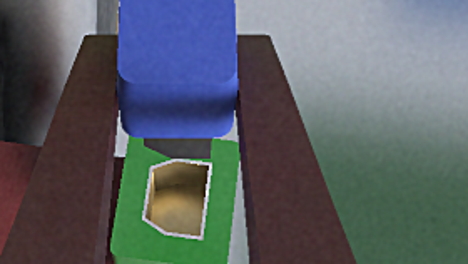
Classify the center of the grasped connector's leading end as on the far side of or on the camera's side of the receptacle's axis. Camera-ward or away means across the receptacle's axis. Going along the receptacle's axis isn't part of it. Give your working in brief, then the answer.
Tip at (177, 118), receptacle at (176, 196)
Gap along the axis ≈ 41.1 mm
Pushed straight in, it lands at (177, 191)
Its miss has a component of 4.8 px away from the camera
Scale that way ≈ 4.79 px/mm
Offset = 4.8 / 4.79 = 1.0 mm
Answer: Far side

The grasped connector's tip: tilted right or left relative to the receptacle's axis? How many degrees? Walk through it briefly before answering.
Tip at (177, 118)
30 mm back along its center line: (177, 31)
If it were straight, that would be at (176, 39)
The difference has a component of 1.0 px right
At about 7.22 px/mm, that's 1.0 / 7.22 = 0.1 mm
Its tail end leans asin(0.1 / 30) = 0° that way
Answer: 0°

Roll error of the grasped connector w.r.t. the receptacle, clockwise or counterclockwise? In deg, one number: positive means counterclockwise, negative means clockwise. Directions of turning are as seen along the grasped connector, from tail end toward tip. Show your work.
Across its tip, its midline runs from (144, 118) to (209, 118)
Matched to the receptacle, that would run from (144, 114) to (209, 122)
So it's rolled about 8° counterclockwise
Answer: 8

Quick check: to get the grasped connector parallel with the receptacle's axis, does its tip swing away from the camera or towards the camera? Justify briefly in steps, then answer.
Tip at (177, 118)
30 mm back along its center line: (177, 31)
If it were straight, that would be at (176, 39)
The difference has a component of 7.8 px away from the camera
At about 6.48 px/mm, that's 7.8 / 6.48 = 1.2 mm
Its tail end leans asin(1.2 / 30) = 2° that way, so its tip points towards the camera
Answer: Away
